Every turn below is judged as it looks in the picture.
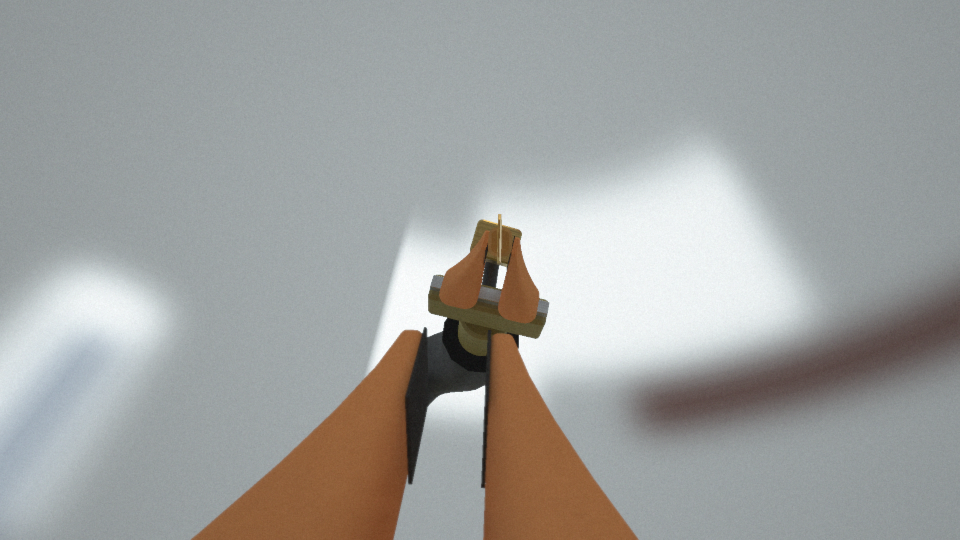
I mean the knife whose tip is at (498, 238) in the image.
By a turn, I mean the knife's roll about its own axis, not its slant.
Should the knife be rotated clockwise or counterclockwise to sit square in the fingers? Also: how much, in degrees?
clockwise, 12°
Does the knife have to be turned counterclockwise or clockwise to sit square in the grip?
clockwise
